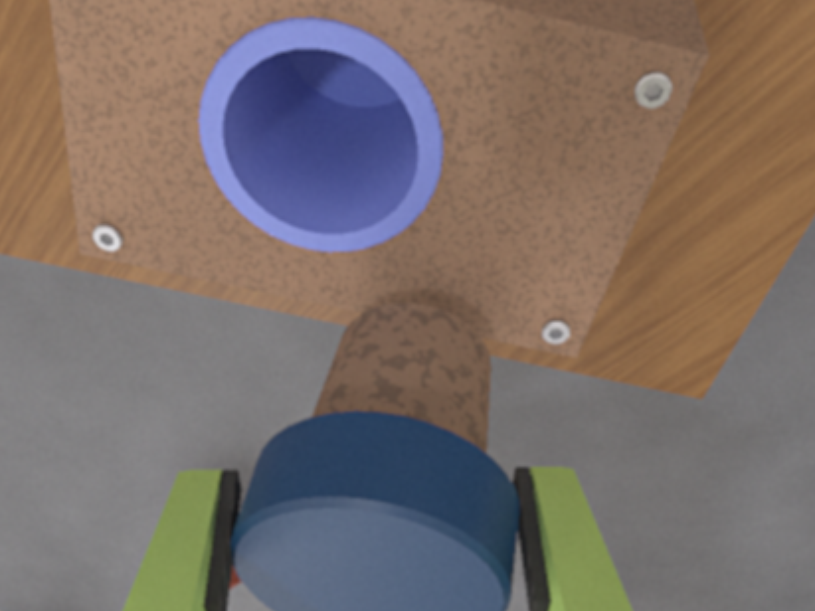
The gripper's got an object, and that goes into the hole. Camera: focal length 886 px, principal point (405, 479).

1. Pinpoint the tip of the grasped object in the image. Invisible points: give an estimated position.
(414, 361)
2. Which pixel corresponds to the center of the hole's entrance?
(320, 149)
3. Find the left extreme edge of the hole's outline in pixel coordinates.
(222, 124)
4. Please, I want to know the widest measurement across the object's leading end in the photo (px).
153 px
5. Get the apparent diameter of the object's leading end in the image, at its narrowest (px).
106 px
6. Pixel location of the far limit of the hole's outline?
(308, 231)
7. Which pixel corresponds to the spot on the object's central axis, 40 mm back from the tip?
(372, 565)
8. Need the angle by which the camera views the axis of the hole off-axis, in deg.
30°
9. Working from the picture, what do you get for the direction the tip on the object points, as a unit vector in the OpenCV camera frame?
[0.15, -0.79, 0.59]
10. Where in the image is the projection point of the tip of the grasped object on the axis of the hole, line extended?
(311, 177)
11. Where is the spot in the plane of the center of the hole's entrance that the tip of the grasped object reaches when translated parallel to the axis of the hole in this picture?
(419, 330)
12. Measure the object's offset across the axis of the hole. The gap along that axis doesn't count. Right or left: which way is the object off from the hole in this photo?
It's off to the right.
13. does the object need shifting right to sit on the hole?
no
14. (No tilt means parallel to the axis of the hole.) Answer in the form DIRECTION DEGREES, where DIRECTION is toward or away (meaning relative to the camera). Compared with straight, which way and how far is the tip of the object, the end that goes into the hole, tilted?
toward 5
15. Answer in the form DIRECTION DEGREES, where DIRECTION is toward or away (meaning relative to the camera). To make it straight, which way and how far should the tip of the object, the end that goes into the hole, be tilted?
away 5
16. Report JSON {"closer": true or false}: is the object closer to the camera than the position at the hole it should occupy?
{"closer": false}
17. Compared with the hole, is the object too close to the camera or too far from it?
Too far
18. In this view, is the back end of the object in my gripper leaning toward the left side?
Yes
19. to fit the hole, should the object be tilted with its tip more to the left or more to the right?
left
